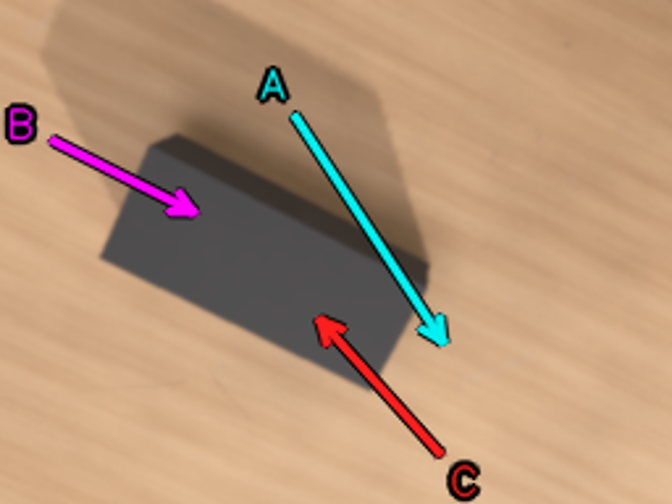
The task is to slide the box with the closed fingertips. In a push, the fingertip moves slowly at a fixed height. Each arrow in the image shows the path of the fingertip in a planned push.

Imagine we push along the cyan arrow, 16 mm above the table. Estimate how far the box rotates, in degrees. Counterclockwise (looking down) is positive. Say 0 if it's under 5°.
-21

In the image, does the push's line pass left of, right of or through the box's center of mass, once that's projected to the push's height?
Right of it

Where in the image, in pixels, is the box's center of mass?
(273, 261)

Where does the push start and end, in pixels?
From (295, 116) to (442, 341)
